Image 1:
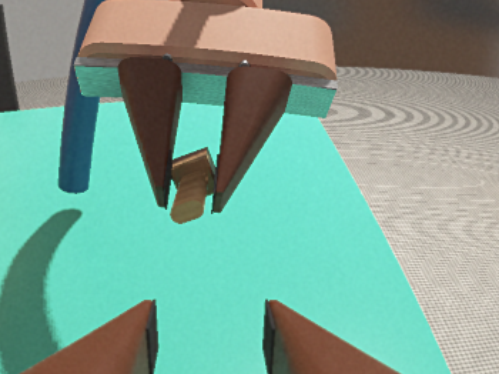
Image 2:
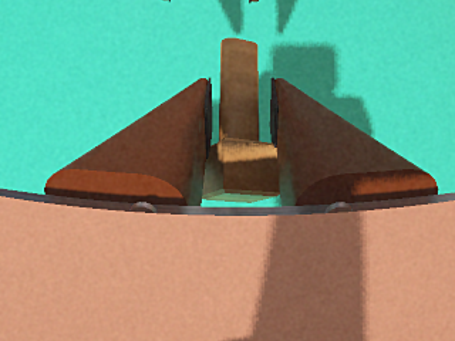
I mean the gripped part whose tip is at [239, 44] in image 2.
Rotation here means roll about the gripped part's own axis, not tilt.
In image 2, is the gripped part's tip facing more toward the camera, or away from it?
Away

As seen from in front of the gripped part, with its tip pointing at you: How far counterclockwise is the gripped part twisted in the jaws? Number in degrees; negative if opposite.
+26
